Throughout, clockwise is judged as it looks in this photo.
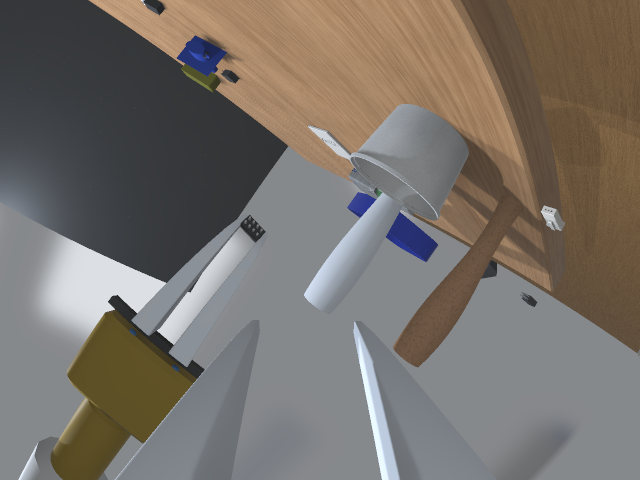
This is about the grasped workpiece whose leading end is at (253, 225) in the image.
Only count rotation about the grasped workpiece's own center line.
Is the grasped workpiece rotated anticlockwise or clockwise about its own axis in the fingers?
clockwise
